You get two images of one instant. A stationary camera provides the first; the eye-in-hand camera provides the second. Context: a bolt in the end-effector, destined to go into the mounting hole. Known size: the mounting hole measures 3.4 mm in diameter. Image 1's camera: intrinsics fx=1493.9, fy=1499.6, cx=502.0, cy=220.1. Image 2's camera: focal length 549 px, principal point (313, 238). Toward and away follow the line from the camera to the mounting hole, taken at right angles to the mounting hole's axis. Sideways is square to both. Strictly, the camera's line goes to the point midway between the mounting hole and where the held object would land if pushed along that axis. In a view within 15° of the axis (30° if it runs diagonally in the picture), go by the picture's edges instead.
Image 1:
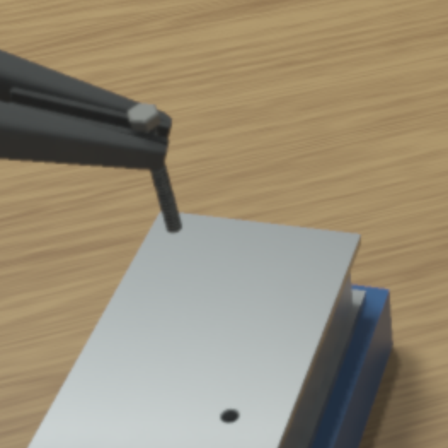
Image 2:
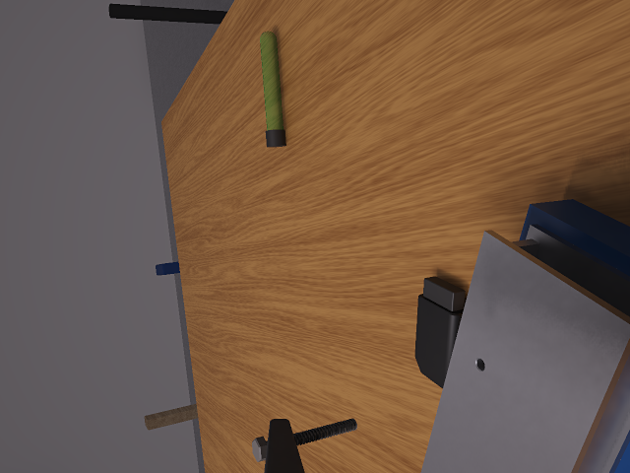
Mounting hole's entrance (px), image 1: (229, 415)
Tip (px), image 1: (174, 228)
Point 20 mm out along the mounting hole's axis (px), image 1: (216, 341)
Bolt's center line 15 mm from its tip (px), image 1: (156, 163)
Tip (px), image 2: (354, 424)
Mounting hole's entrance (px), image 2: (480, 364)
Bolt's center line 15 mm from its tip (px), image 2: (300, 438)
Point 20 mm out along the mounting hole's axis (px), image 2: (422, 379)
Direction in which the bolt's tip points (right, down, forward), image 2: [0.88, -0.07, 0.47]
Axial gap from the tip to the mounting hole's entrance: 43.8 mm
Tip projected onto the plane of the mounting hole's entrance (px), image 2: (490, 384)
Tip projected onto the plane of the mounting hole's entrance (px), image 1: (207, 401)

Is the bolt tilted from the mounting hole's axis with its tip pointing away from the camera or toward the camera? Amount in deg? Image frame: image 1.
3° away

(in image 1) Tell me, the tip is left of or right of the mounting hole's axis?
Left

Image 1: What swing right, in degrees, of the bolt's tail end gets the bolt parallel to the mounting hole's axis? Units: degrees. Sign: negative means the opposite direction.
3

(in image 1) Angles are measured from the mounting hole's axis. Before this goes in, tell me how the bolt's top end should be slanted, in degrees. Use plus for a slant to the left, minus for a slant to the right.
-3°

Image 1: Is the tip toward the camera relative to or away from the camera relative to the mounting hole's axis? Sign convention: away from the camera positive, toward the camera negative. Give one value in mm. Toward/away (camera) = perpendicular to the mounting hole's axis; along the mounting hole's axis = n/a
5.0
